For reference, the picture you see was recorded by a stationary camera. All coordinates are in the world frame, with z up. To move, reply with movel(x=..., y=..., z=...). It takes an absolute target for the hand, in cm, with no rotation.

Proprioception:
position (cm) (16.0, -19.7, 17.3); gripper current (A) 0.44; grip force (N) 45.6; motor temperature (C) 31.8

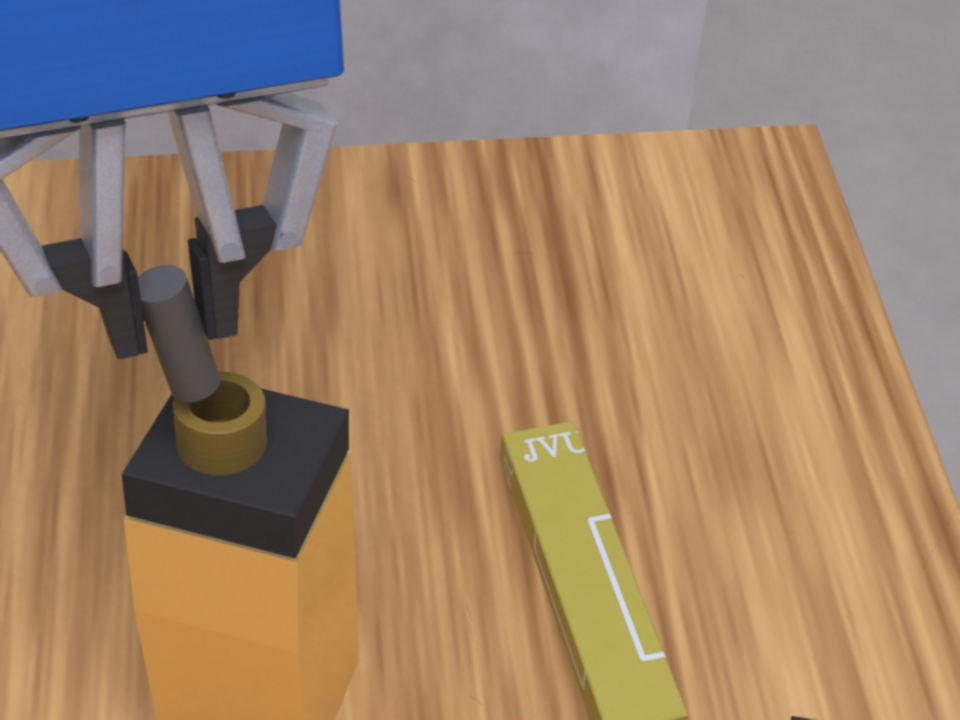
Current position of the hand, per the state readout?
(16.0, -19.7, 17.3)

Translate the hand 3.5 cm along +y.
movel(x=16.0, y=-16.2, z=17.3)
